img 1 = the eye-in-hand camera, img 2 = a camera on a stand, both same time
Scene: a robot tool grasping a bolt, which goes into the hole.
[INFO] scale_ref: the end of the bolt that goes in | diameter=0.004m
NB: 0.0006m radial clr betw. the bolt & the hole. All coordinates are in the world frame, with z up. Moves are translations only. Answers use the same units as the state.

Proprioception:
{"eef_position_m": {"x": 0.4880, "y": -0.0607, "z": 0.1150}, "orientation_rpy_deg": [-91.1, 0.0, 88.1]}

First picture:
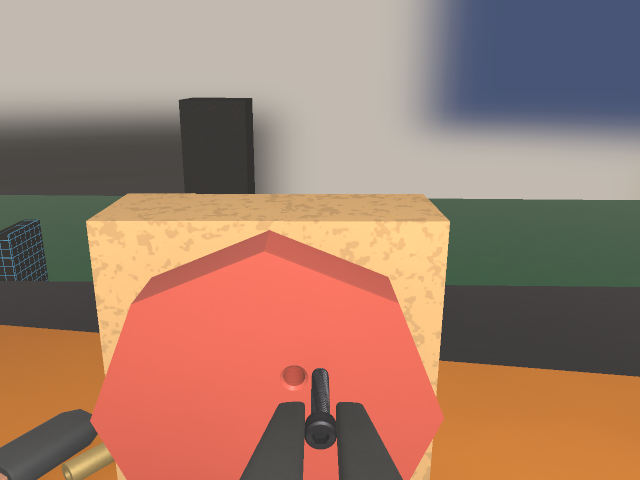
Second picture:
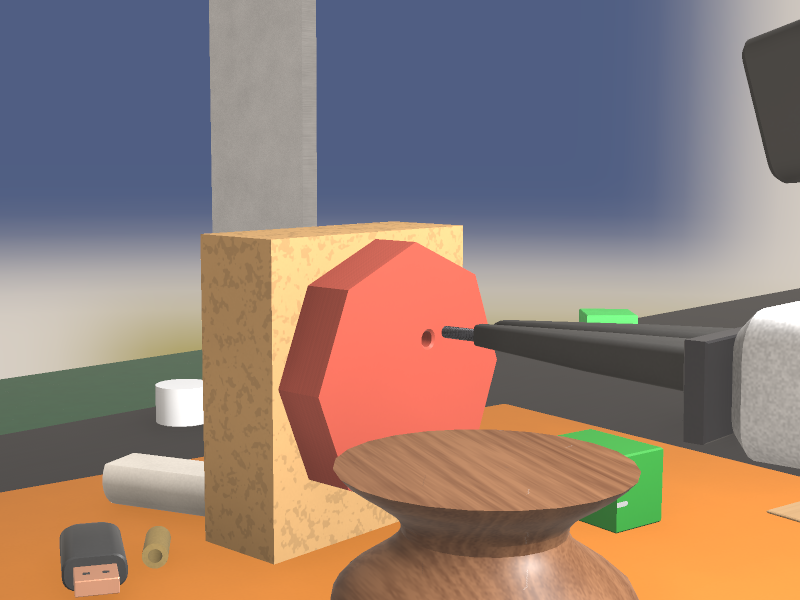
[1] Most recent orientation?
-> [-91.1, 0.0, 88.1]
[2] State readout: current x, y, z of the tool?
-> {"x": 0.4880, "y": -0.0607, "z": 0.1150}
